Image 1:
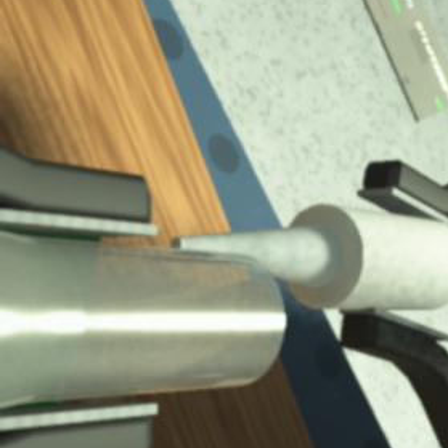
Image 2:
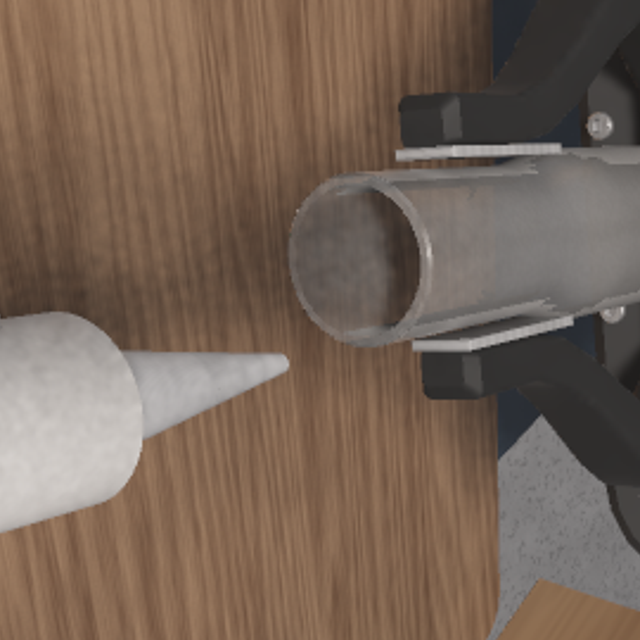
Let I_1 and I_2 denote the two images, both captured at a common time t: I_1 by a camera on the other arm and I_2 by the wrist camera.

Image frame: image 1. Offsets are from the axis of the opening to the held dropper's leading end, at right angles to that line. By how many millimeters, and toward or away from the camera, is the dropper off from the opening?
13 mm away from the camera.
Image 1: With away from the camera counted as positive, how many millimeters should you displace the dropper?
-13 mm
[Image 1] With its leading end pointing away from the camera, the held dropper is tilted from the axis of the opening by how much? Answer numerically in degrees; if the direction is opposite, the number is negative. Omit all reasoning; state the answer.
0
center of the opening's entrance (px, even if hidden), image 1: [234, 319]
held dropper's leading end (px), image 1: [176, 244]
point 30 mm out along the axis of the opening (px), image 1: [361, 319]
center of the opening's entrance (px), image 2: [356, 261]
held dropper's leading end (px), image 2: [280, 363]
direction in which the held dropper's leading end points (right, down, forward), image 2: [0.41, -0.17, 0.90]
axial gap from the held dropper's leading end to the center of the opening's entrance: 0 mm
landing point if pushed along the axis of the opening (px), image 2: [281, 363]
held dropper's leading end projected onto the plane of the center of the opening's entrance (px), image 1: [175, 244]
